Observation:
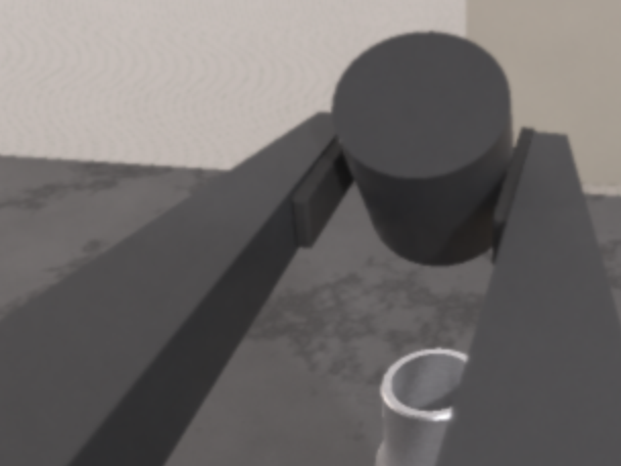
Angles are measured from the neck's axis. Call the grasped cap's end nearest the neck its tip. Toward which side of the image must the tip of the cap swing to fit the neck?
Left

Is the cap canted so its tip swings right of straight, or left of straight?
Right

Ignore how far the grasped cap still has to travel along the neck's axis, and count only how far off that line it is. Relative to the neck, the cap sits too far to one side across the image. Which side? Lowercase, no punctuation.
right

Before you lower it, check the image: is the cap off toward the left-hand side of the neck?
No

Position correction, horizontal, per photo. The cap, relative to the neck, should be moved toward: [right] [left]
Left

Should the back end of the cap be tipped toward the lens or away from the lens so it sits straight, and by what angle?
Away from the lens, 32°

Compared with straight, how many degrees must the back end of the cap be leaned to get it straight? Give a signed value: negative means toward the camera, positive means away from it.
+32°

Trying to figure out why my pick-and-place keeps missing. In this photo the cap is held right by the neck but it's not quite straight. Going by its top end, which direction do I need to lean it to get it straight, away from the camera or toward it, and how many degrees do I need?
Away from the camera, 32°

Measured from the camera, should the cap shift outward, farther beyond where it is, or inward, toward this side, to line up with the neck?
Outward

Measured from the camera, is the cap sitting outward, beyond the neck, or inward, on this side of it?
Inward
